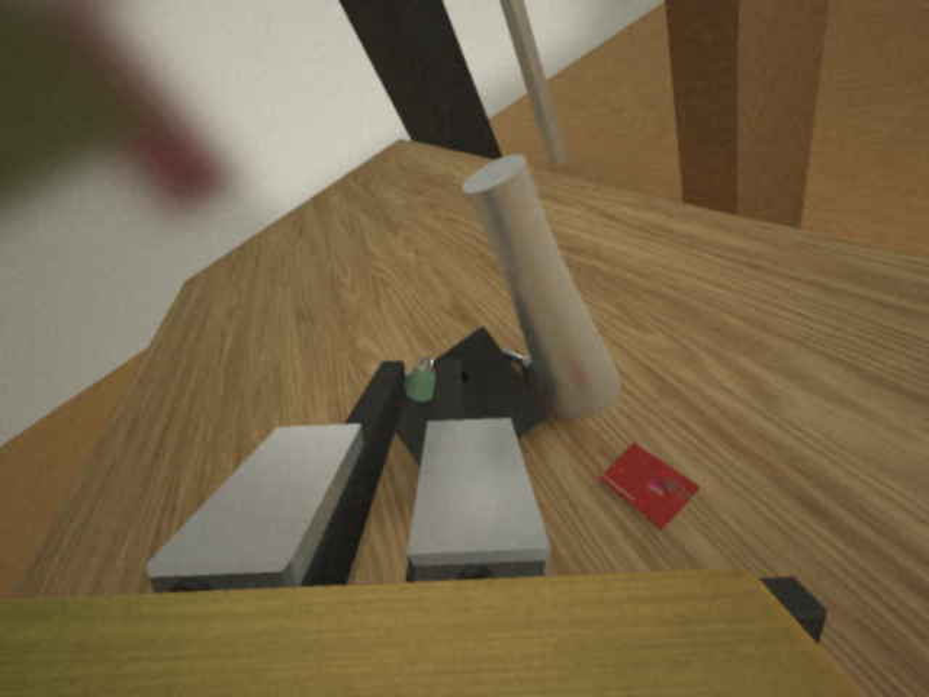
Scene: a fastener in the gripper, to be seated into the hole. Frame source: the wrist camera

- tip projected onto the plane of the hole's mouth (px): (427, 361)
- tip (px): (426, 361)
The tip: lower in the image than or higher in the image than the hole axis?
higher
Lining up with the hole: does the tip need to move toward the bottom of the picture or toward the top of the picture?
down
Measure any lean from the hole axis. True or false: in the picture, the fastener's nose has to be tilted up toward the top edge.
False
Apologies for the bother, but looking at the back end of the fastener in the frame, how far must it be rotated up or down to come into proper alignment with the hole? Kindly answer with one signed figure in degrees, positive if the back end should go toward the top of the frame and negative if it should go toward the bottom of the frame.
+19.3°
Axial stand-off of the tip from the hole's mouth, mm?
Unclear when looking along the axis: about 0 to 16 mm. A look from the side would settle it.
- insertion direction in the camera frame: [-0.03, 0.06, 1.00]
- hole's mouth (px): (460, 377)
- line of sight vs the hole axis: 1.3 deg
